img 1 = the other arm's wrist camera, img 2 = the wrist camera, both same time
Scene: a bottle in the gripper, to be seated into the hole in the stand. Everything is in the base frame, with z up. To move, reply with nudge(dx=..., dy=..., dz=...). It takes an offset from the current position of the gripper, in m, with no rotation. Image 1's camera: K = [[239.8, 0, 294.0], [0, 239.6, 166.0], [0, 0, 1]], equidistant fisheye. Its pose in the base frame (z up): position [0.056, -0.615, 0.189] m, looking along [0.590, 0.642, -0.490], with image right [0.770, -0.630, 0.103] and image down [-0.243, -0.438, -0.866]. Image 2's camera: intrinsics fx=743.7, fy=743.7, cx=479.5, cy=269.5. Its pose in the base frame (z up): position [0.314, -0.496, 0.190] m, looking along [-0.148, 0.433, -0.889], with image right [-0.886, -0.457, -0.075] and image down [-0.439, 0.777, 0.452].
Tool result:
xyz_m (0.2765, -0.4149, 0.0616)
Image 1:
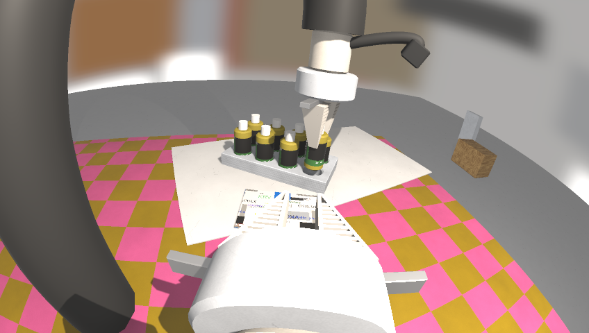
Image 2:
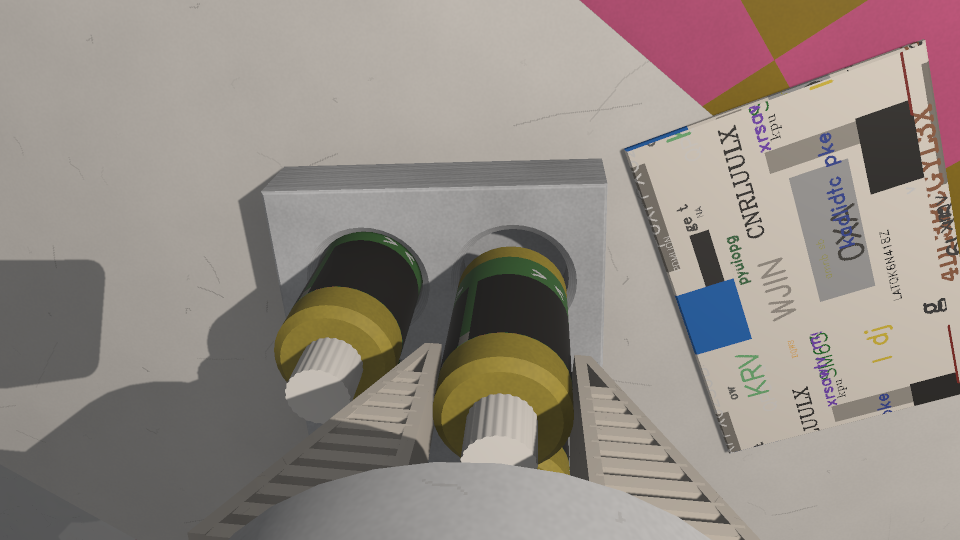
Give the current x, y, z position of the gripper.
(0.2765, -0.4149, 0.0616)

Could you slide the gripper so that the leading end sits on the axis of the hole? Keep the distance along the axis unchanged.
nudge(dx=-0.0003, dy=0.0002, dz=0.0000)
